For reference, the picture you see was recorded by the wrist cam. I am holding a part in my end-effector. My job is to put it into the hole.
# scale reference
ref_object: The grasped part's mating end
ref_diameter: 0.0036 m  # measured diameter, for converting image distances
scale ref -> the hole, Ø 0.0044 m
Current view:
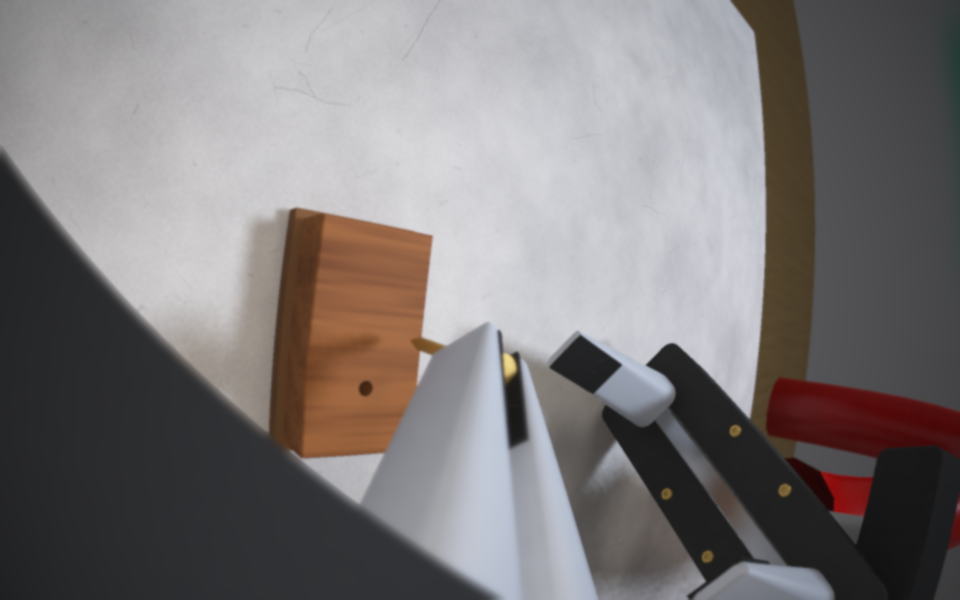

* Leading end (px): (411, 340)
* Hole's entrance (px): (365, 388)
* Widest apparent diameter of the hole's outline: 16 px
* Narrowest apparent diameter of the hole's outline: 14 px
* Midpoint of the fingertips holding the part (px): (480, 358)
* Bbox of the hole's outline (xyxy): [358, 380, 372, 396]
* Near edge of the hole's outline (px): (359, 386)
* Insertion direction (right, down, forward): [-0.65, -0.05, 0.76]
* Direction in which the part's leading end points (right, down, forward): [-0.58, -0.10, 0.81]
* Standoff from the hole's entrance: 7.6 mm
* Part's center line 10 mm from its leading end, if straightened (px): (432, 345)
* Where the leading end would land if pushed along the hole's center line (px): (396, 337)

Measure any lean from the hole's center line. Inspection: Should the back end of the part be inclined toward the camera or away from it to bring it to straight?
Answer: The back end should be inclined 4° away from the camera.

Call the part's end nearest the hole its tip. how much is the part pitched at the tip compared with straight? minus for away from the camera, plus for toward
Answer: -4°

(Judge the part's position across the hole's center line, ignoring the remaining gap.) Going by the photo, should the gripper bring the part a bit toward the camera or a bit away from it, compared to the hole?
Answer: A bit toward the camera, 4.5 mm.

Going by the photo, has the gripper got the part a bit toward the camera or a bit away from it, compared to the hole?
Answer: A bit away from the camera, 4.5 mm.

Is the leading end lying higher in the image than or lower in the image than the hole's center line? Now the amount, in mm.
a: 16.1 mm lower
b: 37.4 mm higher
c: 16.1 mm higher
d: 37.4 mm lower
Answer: c

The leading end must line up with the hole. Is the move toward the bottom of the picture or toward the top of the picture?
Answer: Down
